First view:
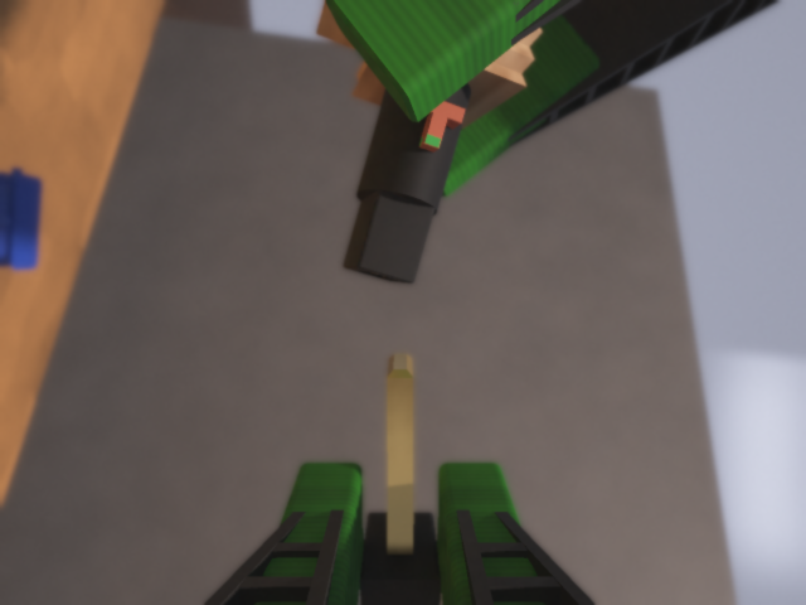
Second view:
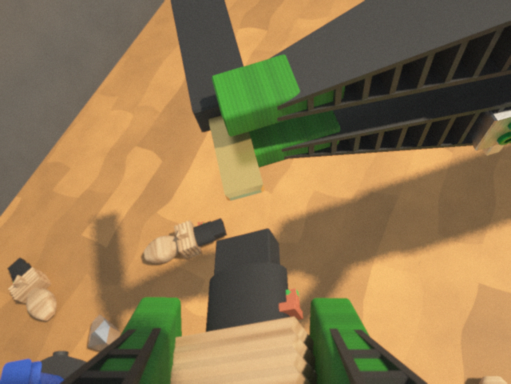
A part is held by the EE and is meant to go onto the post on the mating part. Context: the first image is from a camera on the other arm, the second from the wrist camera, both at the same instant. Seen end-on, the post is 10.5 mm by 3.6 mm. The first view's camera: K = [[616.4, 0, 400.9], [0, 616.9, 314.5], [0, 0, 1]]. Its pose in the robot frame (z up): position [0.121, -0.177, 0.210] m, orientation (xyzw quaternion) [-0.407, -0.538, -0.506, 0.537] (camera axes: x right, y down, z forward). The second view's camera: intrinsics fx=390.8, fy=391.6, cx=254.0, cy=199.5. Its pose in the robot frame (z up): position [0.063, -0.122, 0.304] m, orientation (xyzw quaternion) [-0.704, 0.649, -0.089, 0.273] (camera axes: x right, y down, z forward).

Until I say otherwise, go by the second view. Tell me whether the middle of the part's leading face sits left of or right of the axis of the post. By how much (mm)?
left, 2 mm
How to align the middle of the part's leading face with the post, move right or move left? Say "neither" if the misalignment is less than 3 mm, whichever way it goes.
neither
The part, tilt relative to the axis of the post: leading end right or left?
right
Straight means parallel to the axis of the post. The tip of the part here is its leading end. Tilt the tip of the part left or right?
Left
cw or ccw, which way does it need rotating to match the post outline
cw
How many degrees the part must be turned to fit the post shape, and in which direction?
12° clockwise
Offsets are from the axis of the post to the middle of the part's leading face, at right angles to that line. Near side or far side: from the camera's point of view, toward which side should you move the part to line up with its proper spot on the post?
Near side
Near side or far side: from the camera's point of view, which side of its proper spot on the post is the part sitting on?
Far side
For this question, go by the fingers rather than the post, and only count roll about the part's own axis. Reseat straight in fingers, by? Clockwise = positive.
+23°
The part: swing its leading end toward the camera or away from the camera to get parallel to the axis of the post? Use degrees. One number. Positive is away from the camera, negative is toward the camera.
-15
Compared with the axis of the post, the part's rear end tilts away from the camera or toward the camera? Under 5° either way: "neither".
toward
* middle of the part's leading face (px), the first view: (375,275)
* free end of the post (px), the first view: (400,360)
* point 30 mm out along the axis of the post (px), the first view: (400,137)
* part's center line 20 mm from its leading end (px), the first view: (414,137)
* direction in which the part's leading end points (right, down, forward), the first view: [-0.27, 0.96, 0.01]
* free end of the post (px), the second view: (245,195)
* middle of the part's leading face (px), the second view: (247,242)
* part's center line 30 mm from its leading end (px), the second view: (246,359)
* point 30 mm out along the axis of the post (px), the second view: (273,307)
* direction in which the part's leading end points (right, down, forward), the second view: [-0.01, -0.76, 0.65]
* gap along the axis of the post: 12 mm
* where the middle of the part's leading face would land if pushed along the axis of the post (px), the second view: (238,203)
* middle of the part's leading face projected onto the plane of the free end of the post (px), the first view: (375,356)
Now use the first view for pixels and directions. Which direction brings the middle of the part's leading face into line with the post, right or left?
right
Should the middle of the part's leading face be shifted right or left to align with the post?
right
